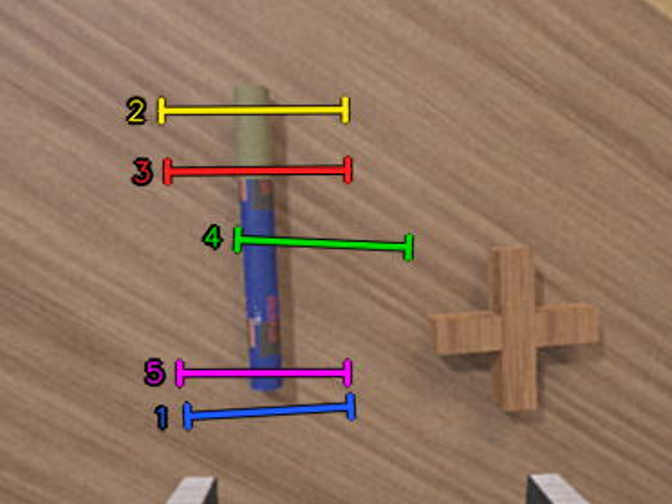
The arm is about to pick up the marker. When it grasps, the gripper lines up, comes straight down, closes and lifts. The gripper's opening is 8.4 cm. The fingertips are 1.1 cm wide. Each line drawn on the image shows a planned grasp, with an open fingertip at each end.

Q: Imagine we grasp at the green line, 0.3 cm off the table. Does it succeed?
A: Yes
